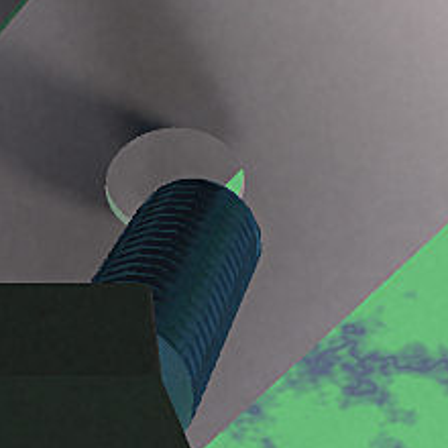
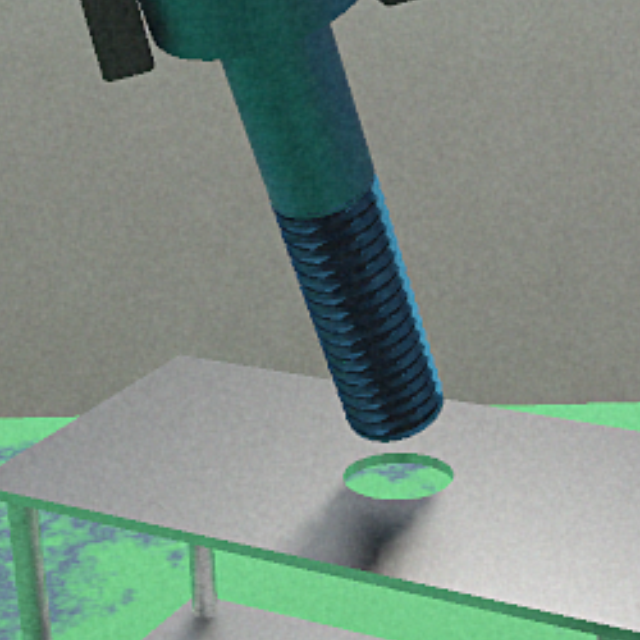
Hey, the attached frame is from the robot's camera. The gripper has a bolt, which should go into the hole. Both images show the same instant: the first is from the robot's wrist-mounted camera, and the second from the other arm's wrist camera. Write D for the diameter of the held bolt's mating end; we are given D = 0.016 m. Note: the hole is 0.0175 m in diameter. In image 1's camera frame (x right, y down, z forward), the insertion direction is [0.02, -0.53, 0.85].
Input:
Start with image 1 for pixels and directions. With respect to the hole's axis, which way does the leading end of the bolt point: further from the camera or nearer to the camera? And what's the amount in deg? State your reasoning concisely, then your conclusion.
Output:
Leading end at (197, 236)
20 mm back along its center line: (163, 300)
If it were straight, that would be at (207, 347)
The difference has a component of 41.4 px nearer to the camera
At about 6.92 px/mm, that's 41.4 / 6.92 = 6.0 mm
Its tail end leans asin(6.0 / 20) = 17° that way, so its leading end points further from the camera
Final answer: Further, 17°

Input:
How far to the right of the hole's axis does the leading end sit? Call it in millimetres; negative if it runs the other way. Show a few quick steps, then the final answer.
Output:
Leading end at (197, 236), hole at (174, 185)
Gap along the axis ≈ 10.1 mm
Pushed straight in, it lands at (193, 187)
Its miss has a component of 18.4 px to the right
Scale that way ≈ 7.96 px/mm
Offset = 18.4 / 7.96 = 2.3 mm
Final answer: +2.3
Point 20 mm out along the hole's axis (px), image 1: (181, 286)
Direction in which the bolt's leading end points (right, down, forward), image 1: [0.27, -0.26, 0.93]
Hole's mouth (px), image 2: (398, 475)
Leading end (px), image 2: (396, 410)
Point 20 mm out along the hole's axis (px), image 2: (396, 357)
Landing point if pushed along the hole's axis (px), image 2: (397, 469)
